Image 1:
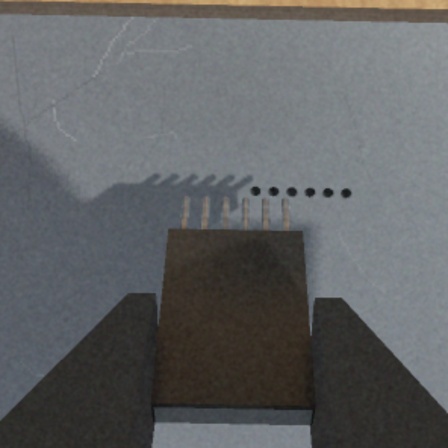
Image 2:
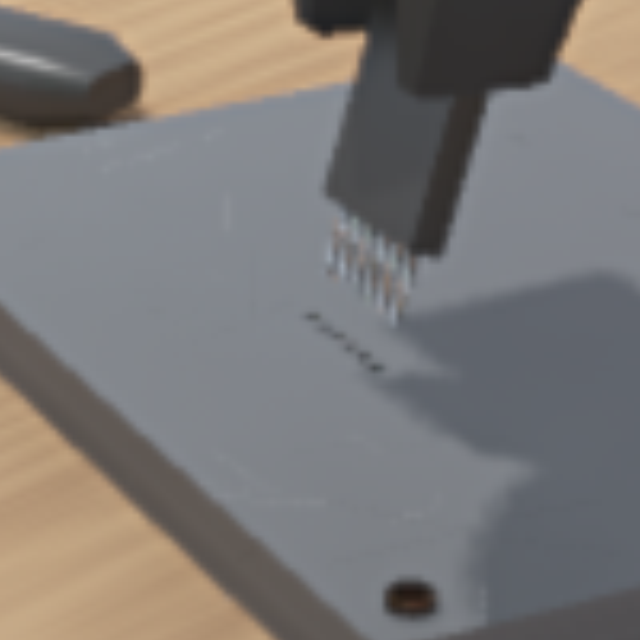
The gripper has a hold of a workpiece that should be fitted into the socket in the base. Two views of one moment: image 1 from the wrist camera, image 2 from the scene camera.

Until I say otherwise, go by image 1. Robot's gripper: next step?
Tilt the workpiece's rear end 18 deg towards the camera, pivoting on its tip. Move the workpiece 8.7 mm right and 3.7 mm away from the camera. Then guide it straight in.
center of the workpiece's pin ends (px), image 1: (235, 199)
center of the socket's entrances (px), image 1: (300, 192)
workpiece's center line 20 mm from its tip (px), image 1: (234, 329)
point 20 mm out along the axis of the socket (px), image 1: (311, 268)
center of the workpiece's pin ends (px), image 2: (360, 297)
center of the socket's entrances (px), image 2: (344, 341)
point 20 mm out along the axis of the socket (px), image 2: (340, 136)
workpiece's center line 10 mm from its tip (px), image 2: (391, 190)
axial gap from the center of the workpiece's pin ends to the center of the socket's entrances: 8.4 mm
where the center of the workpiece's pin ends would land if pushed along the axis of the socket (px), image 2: (362, 384)
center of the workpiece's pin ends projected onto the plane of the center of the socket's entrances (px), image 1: (236, 172)
